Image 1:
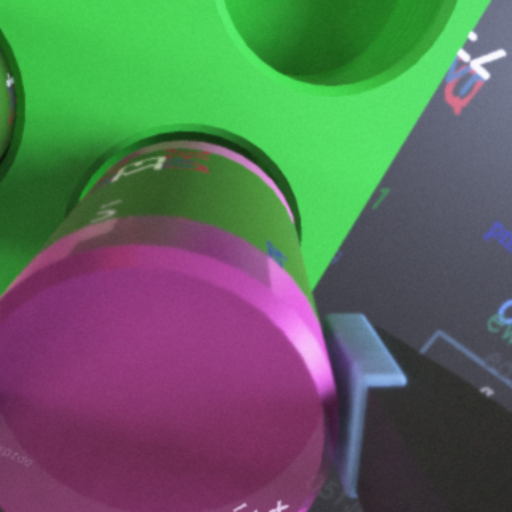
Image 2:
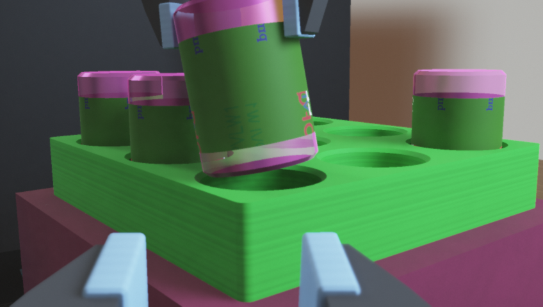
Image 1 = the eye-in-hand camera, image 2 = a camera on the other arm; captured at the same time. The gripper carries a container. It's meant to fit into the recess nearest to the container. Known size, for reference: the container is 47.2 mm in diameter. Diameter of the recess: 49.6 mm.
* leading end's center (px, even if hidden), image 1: (186, 247)
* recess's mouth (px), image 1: (184, 243)
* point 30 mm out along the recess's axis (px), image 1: (201, 298)
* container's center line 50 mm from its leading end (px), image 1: (160, 365)
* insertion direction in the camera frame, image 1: [-0.14, -0.30, 0.94]
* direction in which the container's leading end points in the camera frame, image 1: [0.04, -0.30, 0.95]
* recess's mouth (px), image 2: (260, 175)
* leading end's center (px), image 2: (261, 165)
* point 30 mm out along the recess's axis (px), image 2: (259, 101)
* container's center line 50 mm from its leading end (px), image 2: (239, 42)
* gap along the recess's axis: 4.1 mm
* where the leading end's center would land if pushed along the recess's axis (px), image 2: (261, 175)
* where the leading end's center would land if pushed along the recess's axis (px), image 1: (184, 241)
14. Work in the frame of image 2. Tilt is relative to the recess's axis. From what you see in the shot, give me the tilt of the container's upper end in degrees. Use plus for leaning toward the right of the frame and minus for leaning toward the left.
-10°
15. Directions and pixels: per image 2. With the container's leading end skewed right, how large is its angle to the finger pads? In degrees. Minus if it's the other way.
7
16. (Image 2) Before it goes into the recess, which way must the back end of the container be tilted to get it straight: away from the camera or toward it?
The back end must be tilted 4° toward the camera.
